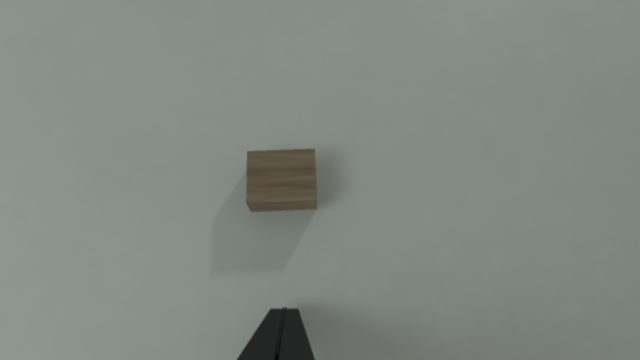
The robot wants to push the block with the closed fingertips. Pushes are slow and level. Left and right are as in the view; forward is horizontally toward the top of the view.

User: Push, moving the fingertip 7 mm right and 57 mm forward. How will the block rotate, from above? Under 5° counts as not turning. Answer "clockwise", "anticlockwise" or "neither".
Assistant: anticlockwise

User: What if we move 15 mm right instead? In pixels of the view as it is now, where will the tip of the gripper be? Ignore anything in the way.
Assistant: (325, 320)
